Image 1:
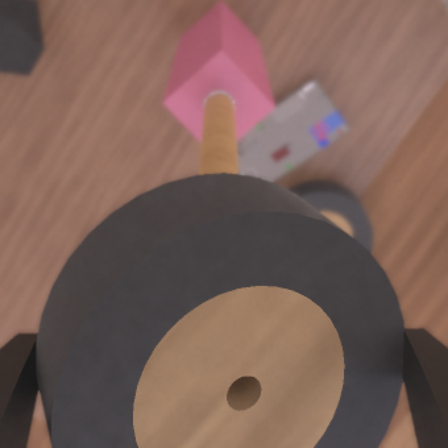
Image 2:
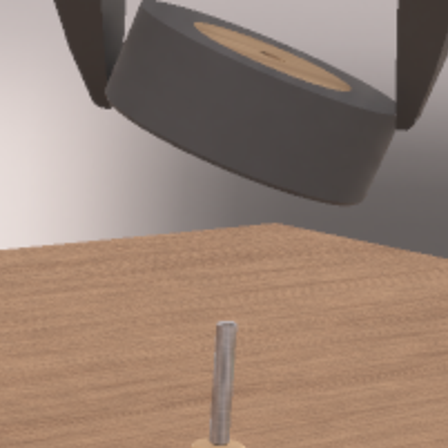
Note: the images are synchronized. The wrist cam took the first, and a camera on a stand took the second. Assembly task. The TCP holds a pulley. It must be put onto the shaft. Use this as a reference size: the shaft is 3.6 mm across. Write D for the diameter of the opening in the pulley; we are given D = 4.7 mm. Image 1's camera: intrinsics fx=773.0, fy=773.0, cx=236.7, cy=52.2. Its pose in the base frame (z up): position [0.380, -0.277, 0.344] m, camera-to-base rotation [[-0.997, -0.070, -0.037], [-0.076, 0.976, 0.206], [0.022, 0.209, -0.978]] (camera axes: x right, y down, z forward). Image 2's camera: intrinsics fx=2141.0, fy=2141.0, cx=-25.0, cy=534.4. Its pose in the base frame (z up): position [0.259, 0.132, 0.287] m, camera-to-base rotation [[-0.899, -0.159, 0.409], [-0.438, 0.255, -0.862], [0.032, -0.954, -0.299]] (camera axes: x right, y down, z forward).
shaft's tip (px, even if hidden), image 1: (218, 263)
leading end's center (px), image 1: (202, 329)
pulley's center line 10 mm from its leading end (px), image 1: (226, 366)
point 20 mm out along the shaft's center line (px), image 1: (218, 324)
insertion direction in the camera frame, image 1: [-0.02, -0.21, 0.98]
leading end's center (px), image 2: (233, 147)
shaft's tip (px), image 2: (227, 322)
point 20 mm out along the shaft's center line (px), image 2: (235, 204)
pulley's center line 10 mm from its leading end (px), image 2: (257, 92)
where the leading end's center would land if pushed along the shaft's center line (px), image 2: (221, 315)
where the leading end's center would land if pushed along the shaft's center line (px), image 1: (206, 240)
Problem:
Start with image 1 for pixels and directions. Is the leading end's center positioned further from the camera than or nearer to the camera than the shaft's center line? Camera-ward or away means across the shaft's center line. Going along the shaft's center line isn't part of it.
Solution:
nearer
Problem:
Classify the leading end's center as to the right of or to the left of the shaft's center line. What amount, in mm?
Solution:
2 mm left
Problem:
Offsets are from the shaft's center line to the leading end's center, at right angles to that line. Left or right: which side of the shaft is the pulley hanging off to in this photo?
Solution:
left
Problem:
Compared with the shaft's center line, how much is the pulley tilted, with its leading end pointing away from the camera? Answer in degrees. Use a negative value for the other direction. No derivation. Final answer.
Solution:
3
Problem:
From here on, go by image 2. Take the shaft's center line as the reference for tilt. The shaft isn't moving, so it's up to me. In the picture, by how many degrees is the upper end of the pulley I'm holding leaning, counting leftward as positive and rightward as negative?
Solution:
-20°
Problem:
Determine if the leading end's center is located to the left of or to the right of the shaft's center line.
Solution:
left
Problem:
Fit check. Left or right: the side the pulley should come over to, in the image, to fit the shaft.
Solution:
Right
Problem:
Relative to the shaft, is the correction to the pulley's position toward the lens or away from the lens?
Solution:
Toward the lens
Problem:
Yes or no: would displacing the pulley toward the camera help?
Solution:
Yes
